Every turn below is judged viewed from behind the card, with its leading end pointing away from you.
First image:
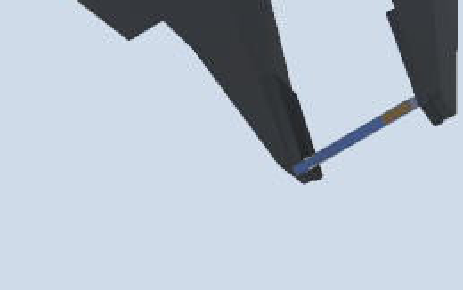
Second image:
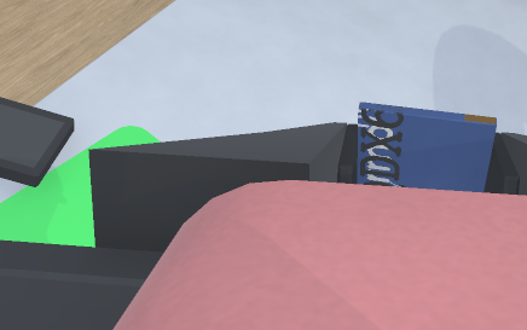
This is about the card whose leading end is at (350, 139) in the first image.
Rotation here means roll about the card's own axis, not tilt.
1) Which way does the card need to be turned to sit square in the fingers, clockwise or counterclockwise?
Counterclockwise
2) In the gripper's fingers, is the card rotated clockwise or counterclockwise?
Clockwise
